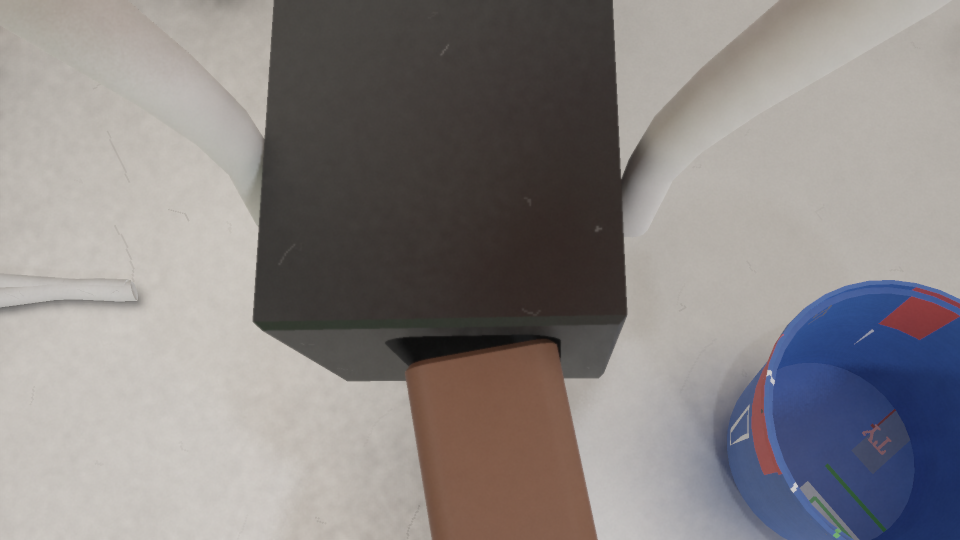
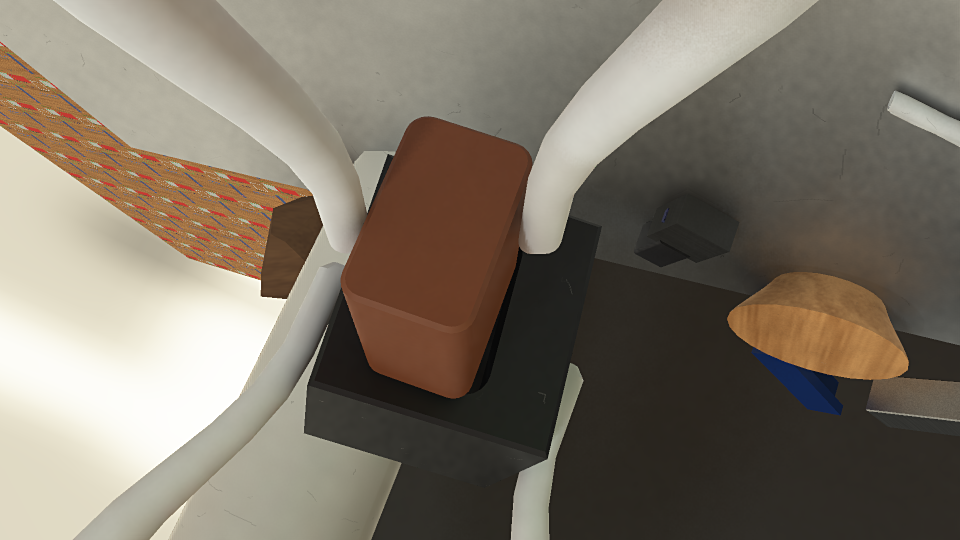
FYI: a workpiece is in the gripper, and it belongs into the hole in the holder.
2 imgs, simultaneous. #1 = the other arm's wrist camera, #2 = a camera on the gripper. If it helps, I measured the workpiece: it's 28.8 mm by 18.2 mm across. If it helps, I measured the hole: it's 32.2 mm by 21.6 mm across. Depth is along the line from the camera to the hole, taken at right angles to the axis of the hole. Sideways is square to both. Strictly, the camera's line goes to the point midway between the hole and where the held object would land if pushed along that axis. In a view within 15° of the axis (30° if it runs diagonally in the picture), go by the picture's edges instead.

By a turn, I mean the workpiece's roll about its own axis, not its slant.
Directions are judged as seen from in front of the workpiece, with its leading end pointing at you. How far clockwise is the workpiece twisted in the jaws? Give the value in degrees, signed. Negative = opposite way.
-20

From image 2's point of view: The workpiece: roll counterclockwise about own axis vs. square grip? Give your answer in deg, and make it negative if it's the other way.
-20
